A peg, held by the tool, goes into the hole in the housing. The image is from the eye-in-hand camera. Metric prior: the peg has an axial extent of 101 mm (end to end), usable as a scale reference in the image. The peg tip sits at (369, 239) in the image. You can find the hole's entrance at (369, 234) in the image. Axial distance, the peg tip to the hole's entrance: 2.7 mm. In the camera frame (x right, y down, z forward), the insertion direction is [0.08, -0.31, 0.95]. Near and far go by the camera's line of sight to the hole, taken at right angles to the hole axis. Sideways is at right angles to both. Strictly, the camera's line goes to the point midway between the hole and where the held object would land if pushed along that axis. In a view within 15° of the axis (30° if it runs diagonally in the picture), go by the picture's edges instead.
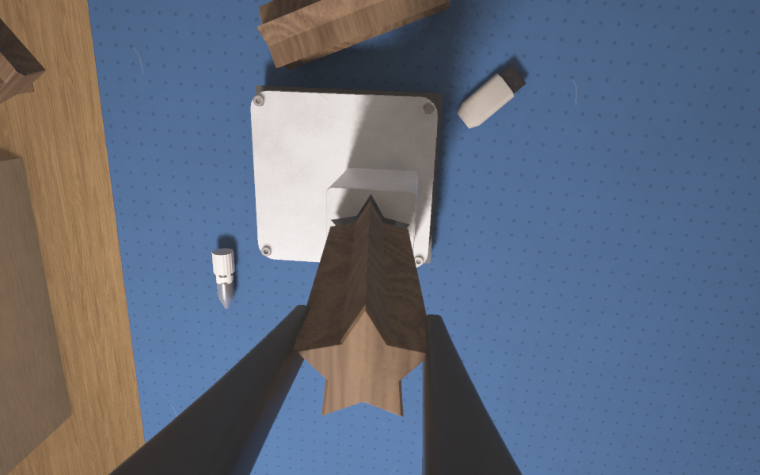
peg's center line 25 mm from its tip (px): (368, 259)
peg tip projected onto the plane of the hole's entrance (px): (369, 237)
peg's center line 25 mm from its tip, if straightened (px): (362, 257)
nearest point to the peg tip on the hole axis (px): (369, 236)
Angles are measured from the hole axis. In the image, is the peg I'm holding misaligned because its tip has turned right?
No
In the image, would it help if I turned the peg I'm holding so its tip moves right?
Yes
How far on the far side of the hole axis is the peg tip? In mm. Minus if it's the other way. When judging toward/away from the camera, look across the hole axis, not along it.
1
